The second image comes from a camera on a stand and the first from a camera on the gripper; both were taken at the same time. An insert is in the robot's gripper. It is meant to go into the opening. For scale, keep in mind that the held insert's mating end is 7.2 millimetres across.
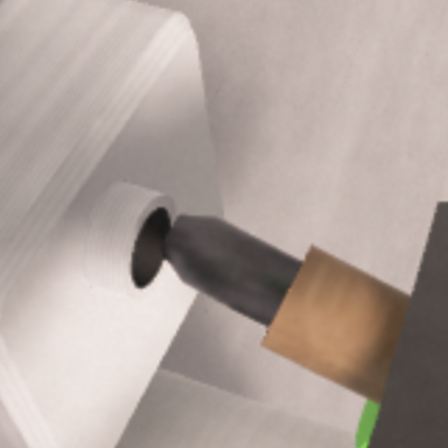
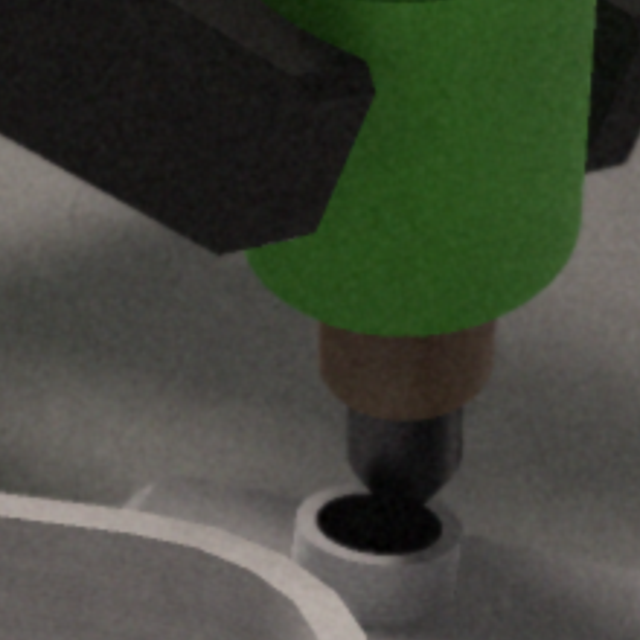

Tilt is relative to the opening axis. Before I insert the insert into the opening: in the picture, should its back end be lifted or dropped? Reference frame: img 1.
Lifted
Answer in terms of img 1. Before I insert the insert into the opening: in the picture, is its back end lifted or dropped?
Dropped
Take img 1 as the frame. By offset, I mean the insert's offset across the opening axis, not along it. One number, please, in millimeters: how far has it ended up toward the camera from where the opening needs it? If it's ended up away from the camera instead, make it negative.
+1 mm
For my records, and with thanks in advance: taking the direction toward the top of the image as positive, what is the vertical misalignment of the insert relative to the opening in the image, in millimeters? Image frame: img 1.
+2 mm
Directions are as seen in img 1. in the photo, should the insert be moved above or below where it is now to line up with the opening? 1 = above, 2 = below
2
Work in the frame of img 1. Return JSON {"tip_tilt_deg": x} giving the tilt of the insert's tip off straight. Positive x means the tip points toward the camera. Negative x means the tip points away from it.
{"tip_tilt_deg": 17}
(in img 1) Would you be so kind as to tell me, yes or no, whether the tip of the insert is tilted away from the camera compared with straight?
No
